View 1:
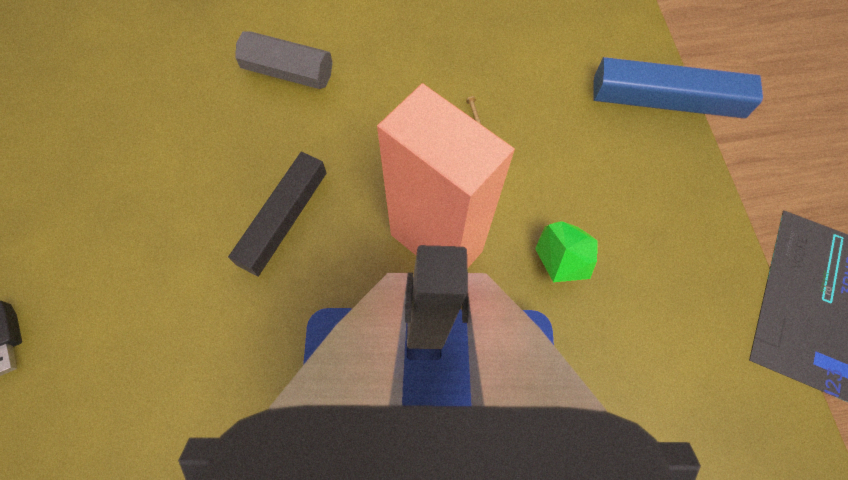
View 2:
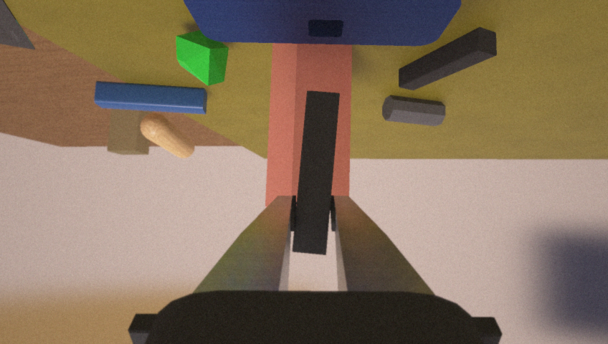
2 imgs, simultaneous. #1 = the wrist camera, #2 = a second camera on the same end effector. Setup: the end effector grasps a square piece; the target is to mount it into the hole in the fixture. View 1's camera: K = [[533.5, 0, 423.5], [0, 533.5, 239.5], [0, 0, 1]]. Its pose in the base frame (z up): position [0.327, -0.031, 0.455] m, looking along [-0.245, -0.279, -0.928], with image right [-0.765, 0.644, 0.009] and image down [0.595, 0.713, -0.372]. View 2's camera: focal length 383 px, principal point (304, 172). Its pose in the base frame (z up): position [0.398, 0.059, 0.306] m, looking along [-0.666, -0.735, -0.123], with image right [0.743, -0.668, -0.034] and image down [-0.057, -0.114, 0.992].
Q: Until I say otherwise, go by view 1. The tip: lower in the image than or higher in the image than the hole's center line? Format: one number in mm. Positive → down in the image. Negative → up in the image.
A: +1.7

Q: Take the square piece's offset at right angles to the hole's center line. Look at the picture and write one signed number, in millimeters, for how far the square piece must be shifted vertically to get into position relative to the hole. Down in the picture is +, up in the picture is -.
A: -1.7 mm

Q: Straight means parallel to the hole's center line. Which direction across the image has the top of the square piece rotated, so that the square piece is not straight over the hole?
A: Right

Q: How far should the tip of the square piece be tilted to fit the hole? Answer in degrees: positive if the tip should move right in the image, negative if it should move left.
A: +3°

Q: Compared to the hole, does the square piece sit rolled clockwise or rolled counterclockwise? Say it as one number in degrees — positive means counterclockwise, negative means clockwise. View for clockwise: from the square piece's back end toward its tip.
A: 0

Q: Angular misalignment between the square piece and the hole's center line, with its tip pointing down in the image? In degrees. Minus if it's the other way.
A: +2

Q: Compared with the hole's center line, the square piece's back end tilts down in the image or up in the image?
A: up
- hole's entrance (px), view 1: (423, 342)
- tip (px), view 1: (425, 330)
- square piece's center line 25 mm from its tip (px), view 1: (430, 312)
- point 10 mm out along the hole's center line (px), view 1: (424, 337)
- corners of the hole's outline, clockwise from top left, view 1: (407, 325), (441, 325), (441, 360), (406, 359)
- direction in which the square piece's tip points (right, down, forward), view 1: [-0.07, 0.41, 0.91]
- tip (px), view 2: (323, 96)
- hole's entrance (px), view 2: (325, 28)
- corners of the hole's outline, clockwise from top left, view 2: (308, 19), (344, 20), (341, 37), (308, 36)
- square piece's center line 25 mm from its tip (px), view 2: (317, 154)
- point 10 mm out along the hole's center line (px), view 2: (324, 50)
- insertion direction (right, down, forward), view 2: [0.03, -0.99, 0.12]
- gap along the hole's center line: 31.3 mm
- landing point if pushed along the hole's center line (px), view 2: (325, 26)
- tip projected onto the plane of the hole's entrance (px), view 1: (424, 346)

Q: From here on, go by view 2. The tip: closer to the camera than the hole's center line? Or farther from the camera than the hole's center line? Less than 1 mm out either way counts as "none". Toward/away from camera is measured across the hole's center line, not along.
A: closer

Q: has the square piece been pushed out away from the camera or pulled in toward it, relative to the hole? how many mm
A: pulled in toward the camera, 1.7 mm
